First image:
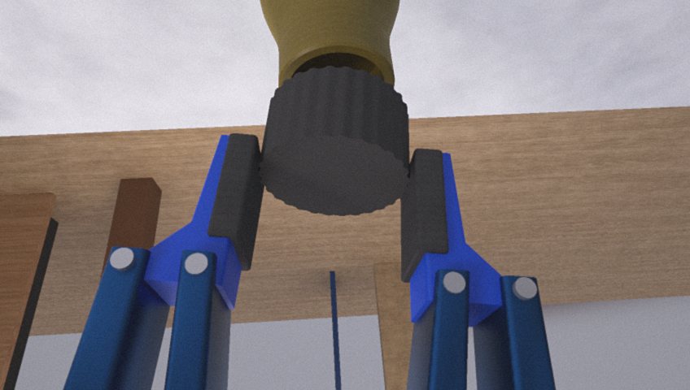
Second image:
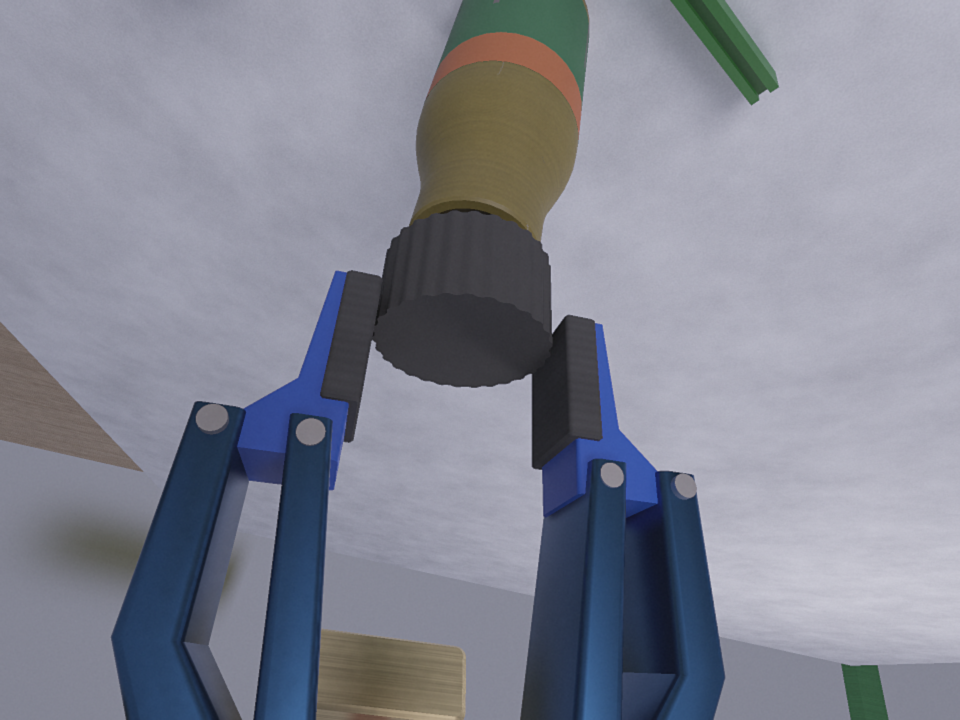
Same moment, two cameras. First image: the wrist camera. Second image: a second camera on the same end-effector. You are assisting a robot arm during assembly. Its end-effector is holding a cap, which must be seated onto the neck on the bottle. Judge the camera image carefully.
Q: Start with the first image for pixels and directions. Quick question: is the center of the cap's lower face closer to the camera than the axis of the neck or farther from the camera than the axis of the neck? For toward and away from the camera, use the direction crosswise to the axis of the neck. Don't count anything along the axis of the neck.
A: farther

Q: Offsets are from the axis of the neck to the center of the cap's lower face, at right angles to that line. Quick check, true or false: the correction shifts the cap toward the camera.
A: True

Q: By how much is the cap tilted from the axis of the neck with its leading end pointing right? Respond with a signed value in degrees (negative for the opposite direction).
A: 7

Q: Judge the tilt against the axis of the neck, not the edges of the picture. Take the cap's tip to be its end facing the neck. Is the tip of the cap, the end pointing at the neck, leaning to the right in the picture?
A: Yes

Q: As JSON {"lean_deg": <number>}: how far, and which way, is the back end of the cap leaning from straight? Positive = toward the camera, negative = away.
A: {"lean_deg": 2}

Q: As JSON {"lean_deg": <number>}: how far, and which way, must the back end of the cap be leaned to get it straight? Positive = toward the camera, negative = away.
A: {"lean_deg": -2}
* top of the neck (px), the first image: [337, 88]
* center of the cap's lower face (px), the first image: [338, 117]
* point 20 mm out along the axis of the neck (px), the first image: [341, 145]
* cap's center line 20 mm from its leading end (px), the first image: [334, 176]
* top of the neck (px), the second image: [472, 251]
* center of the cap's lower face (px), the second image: [468, 271]
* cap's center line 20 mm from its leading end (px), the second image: [462, 341]
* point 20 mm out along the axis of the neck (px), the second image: [457, 313]
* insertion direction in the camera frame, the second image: [0.16, -0.83, 0.53]
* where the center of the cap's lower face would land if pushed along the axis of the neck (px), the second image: [474, 244]
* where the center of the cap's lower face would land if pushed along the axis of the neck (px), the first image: [337, 94]

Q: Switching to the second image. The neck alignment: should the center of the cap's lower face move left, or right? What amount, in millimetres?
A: 0 mm

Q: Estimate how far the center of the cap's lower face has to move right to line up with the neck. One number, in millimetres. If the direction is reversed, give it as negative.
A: 0
